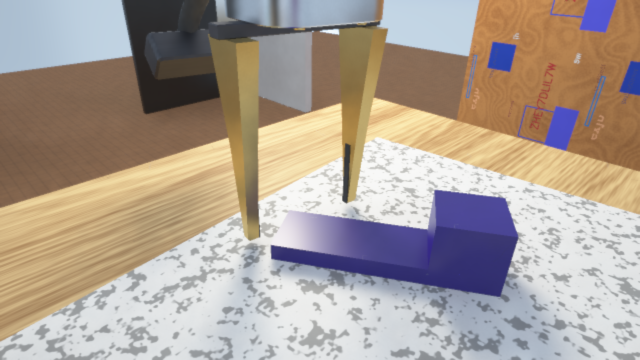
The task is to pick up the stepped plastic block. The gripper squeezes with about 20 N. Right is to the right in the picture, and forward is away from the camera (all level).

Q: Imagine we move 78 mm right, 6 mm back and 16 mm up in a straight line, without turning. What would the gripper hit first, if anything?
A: The stepped plastic block
